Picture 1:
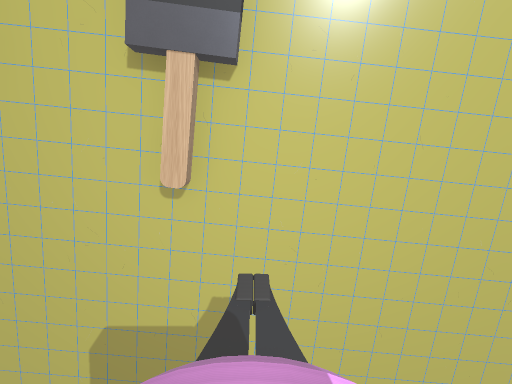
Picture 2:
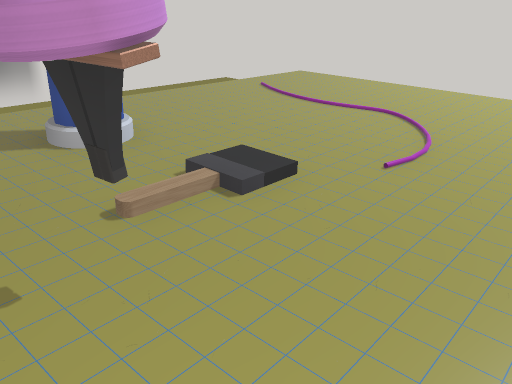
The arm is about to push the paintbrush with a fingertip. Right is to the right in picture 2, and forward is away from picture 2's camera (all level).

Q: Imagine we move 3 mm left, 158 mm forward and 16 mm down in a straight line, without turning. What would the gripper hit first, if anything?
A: Nothing
